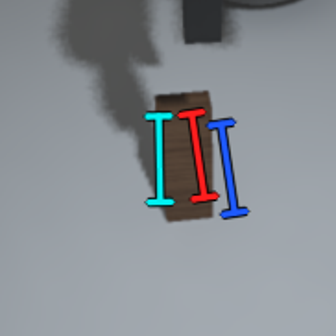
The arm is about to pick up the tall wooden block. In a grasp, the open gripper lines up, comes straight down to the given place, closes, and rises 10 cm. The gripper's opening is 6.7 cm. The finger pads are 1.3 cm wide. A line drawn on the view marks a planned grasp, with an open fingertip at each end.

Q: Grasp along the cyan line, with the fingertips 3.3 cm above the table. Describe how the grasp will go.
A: It's held firmly, and lifts cleanly.
